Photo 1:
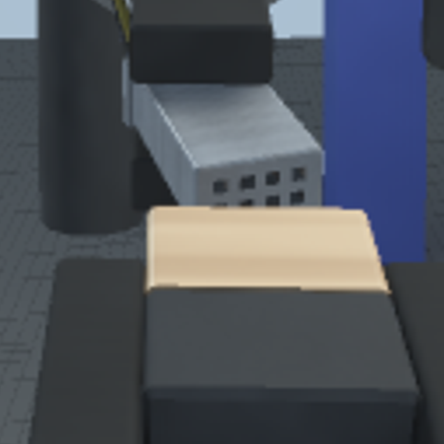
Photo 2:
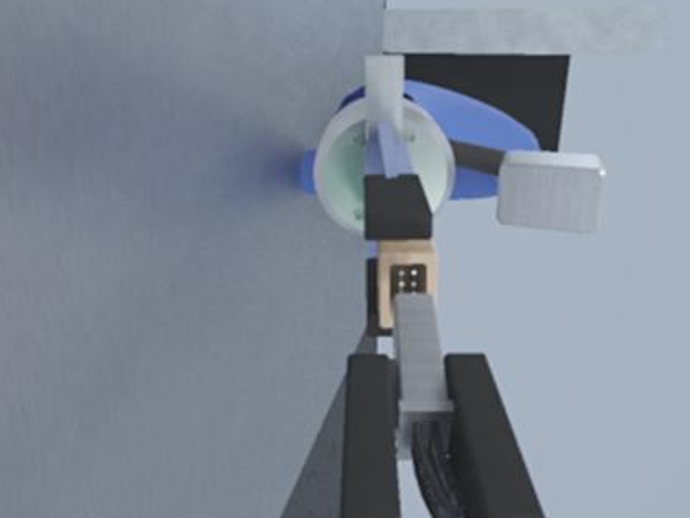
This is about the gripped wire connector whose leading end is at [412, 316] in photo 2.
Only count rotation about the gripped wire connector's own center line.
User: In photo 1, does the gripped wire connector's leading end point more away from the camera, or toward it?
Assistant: toward
